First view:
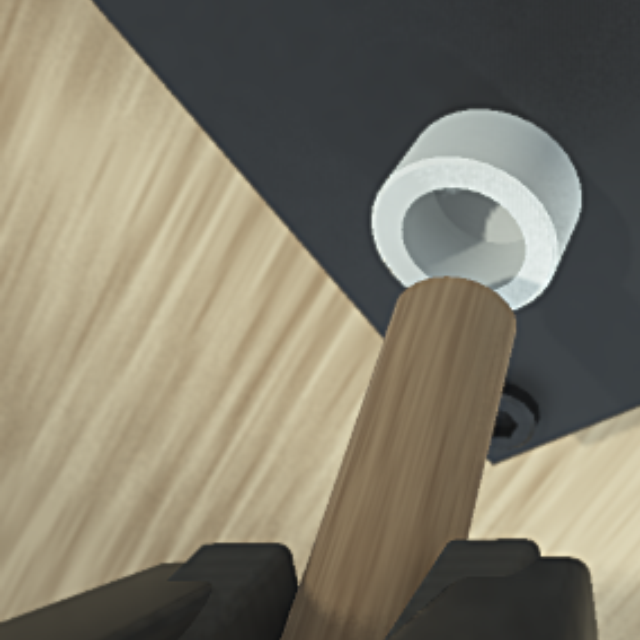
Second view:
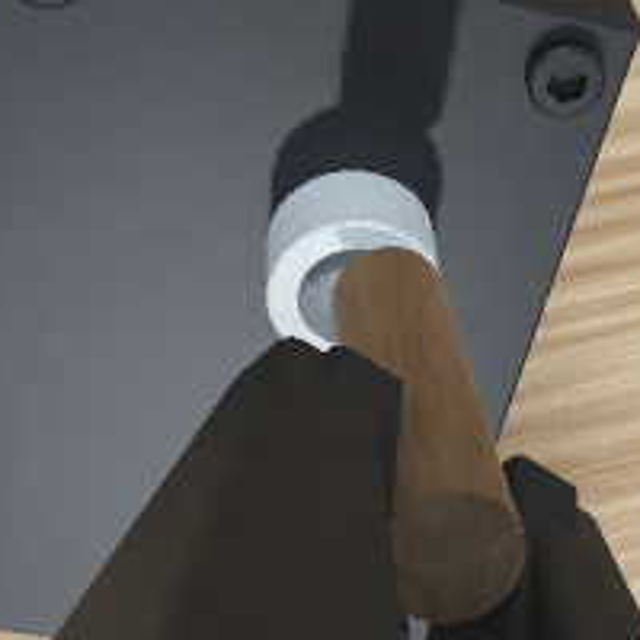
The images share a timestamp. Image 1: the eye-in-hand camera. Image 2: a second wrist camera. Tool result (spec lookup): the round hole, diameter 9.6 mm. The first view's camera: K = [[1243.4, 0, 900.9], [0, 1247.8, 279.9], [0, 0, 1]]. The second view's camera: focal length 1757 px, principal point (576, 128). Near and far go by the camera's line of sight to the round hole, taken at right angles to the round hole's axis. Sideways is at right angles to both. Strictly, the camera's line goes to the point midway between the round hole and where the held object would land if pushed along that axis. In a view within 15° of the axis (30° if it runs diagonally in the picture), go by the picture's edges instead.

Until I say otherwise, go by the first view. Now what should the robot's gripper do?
Swing the grasped peg's tail end 8° to the left and 5° toward the viewer, pivoting on its tip. Move the grasped peg 2 mm to the left and 3 mm toward the viewer. Then slide it straight in.
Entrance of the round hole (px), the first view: (464, 241)
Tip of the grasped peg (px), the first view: (456, 320)
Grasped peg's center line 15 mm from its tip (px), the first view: (412, 472)
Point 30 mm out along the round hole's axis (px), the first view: (308, 508)
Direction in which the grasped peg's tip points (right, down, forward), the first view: [-0.07, -0.66, 0.75]
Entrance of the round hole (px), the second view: (355, 298)
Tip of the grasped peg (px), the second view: (388, 298)
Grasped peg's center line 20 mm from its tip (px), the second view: (416, 414)
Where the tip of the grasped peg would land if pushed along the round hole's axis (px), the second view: (384, 264)
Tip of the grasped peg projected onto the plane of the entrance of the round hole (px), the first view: (475, 284)
